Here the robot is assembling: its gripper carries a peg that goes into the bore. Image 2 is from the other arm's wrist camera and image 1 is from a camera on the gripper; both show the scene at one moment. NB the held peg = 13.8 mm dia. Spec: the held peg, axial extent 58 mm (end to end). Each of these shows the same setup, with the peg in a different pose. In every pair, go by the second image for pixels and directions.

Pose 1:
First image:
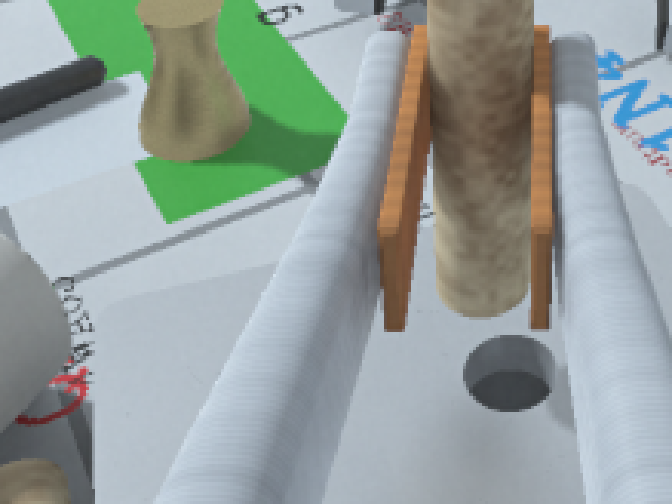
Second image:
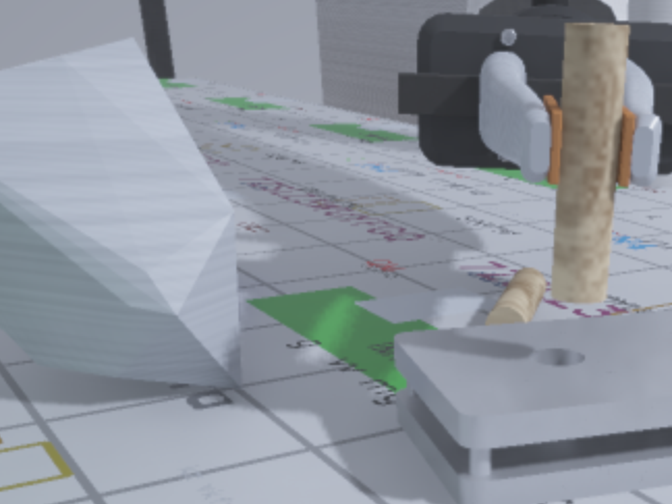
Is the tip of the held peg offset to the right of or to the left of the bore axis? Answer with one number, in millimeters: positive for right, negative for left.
4.5
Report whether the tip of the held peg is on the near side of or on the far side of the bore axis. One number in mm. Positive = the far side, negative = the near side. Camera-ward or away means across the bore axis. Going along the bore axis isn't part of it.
-1.8
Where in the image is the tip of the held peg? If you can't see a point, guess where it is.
(578, 296)

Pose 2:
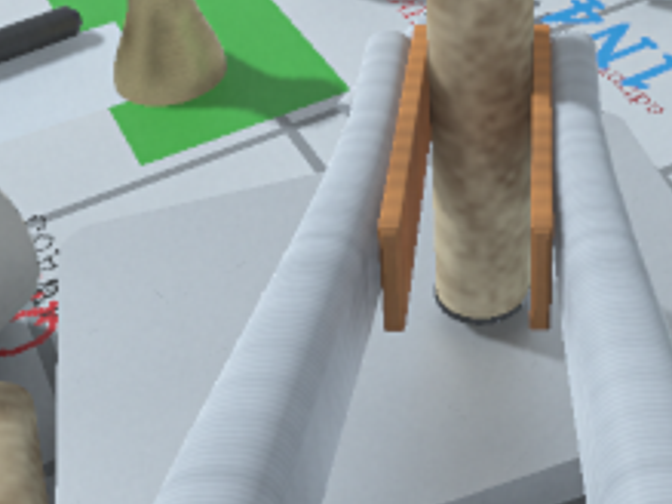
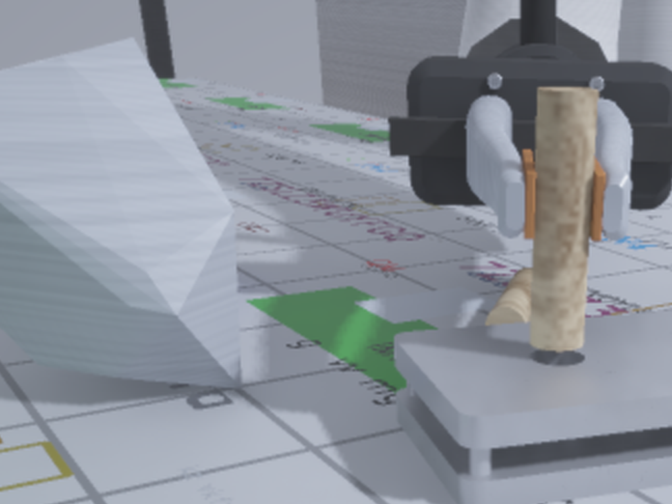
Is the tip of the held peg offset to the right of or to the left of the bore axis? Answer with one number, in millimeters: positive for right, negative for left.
-0.4
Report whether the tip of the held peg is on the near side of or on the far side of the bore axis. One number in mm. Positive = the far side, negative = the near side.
1.8
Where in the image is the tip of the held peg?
(556, 342)

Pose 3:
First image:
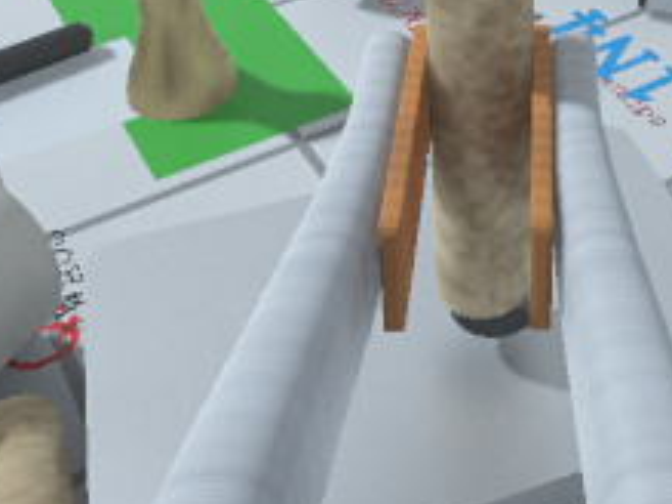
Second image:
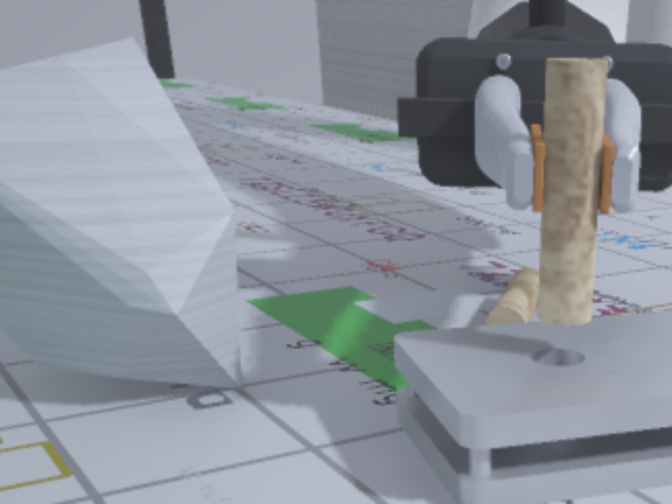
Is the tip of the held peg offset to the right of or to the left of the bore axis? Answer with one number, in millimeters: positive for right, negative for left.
1.4
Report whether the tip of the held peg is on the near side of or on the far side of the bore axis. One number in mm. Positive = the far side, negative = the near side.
4.9
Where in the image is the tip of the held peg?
(564, 317)

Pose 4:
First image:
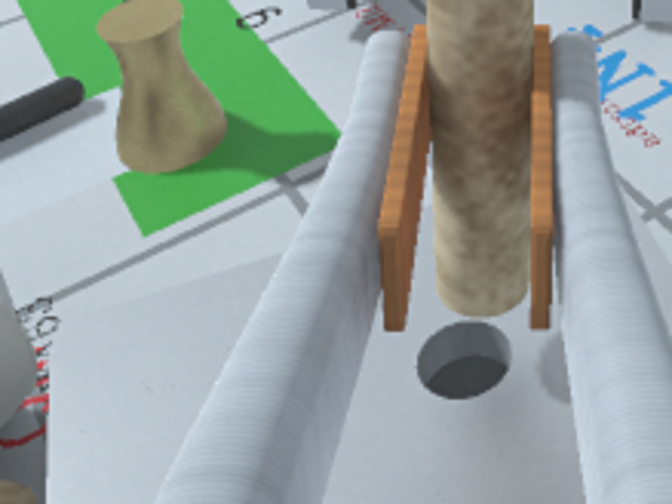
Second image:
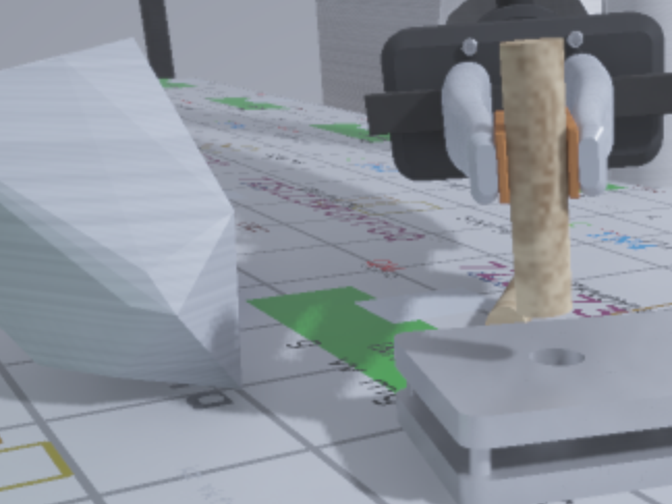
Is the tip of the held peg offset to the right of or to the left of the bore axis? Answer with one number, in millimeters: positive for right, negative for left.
-3.8
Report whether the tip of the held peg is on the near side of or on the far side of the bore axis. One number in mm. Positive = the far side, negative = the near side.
-2.8
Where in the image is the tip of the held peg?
(544, 309)
